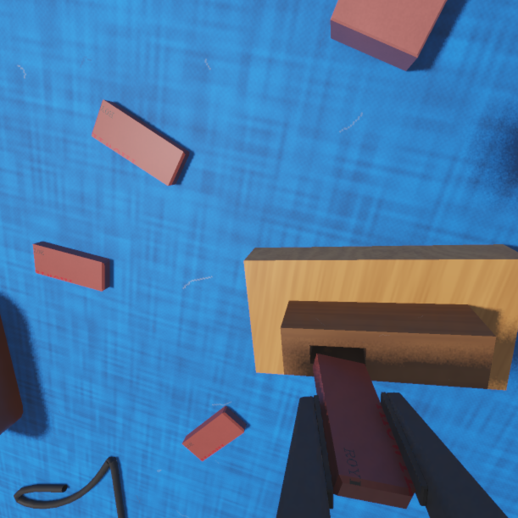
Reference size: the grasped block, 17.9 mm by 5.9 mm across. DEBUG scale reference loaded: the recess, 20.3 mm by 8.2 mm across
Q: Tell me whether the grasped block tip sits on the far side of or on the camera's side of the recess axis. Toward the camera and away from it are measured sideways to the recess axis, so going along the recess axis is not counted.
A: far side
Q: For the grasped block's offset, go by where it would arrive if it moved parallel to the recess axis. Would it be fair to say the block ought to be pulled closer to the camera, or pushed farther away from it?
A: pulled
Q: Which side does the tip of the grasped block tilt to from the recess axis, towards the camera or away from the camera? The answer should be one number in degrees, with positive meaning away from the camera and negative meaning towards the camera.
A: +1
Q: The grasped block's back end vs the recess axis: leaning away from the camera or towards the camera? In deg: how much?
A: towards, 1 deg
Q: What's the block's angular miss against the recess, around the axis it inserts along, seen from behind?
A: 18 degrees clockwise
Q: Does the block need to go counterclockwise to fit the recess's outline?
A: Yes
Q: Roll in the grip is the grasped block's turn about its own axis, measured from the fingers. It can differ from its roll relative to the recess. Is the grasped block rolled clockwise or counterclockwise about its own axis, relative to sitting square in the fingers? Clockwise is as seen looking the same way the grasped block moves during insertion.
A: clockwise
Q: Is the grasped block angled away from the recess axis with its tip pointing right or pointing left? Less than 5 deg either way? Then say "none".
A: left
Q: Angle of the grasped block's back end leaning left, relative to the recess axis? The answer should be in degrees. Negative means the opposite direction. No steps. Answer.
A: -10
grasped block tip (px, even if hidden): (338, 363)
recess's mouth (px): (337, 356)
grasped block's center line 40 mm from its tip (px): (369, 475)
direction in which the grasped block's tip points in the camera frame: [0.01, -0.27, 0.96]
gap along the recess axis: 1.5 mm
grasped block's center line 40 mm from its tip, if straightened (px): (339, 476)
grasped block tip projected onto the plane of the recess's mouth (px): (338, 360)
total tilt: 10 deg
